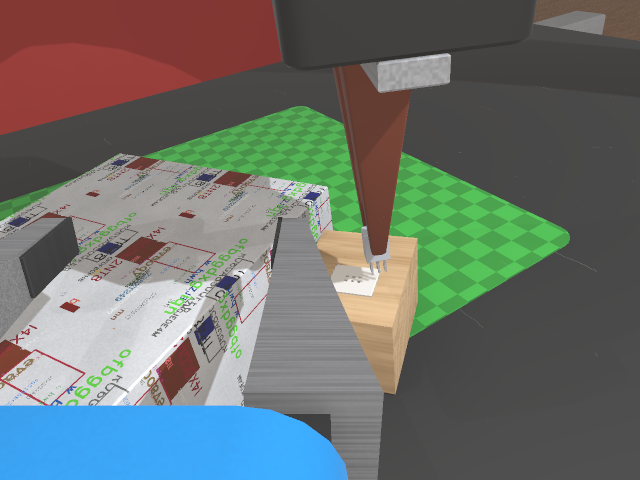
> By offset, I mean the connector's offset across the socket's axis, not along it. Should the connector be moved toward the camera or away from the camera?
away from the camera
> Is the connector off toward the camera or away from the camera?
toward the camera
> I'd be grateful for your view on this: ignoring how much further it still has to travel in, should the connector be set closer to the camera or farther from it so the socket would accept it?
farther
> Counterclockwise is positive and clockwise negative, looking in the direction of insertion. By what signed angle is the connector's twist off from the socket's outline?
+25°
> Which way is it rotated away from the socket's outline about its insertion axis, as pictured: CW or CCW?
CCW
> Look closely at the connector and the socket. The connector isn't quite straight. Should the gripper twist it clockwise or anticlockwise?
clockwise
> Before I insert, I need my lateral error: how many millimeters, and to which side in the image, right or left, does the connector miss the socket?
9.9 mm, right
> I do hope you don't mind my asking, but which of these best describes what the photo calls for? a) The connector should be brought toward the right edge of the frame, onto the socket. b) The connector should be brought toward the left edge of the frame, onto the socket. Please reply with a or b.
b
